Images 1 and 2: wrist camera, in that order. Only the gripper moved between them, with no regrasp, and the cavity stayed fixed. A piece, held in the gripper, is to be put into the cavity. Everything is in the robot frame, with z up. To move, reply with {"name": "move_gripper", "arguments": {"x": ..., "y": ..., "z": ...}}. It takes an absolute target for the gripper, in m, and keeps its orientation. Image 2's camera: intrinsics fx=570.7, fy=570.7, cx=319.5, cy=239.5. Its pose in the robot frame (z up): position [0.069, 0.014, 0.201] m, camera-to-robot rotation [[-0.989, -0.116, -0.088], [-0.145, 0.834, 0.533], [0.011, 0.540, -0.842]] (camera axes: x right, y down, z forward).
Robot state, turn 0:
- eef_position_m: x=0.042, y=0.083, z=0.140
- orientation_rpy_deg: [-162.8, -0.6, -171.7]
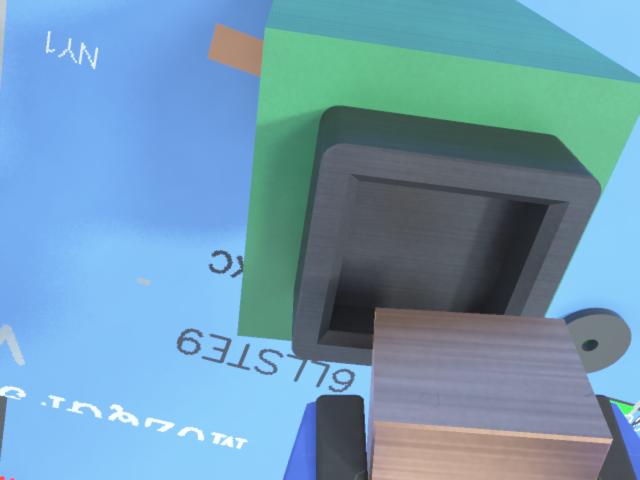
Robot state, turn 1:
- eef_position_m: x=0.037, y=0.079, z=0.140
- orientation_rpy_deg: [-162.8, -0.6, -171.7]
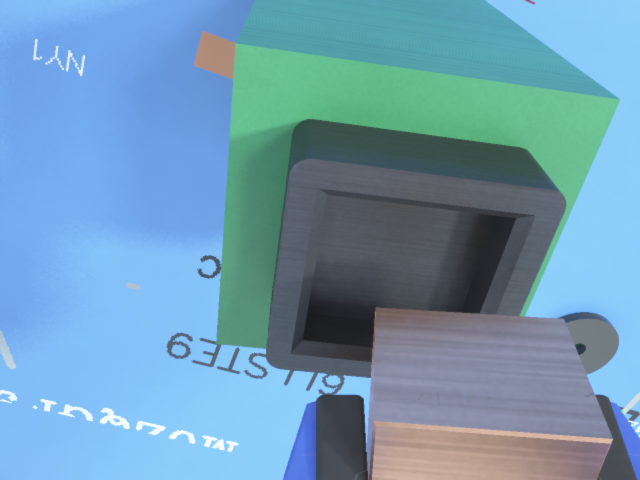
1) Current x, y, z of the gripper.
x=0.037, y=0.079, z=0.140
